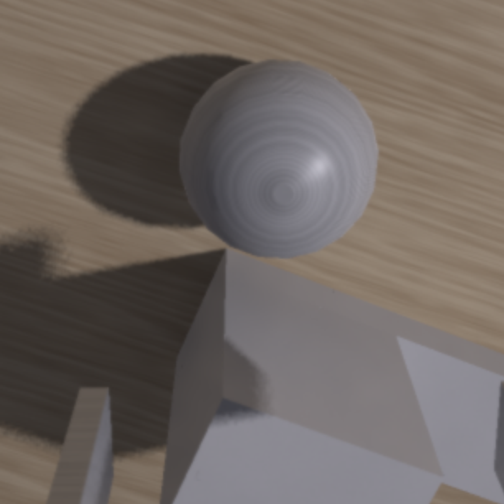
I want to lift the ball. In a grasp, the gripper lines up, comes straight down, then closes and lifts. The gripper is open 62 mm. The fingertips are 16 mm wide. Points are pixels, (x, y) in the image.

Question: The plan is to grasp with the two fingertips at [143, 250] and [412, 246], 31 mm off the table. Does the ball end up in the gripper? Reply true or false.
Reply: false
